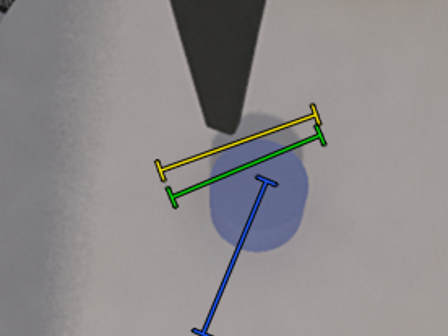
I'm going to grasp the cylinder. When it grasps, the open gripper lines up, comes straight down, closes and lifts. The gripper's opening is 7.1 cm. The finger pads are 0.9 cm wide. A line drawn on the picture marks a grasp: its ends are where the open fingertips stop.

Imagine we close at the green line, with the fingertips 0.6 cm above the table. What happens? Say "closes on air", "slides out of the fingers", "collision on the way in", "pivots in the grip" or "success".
slides out of the fingers
